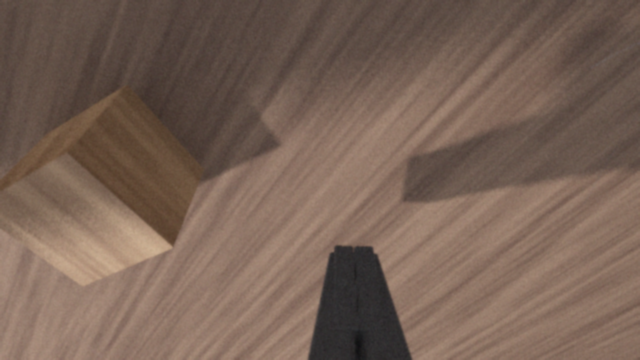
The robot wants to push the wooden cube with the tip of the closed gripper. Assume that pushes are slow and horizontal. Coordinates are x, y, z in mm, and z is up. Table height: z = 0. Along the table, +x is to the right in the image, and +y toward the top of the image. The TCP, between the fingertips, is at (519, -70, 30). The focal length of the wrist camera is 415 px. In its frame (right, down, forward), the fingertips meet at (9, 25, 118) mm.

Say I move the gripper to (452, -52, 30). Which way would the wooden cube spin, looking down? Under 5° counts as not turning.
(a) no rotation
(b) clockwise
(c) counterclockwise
a
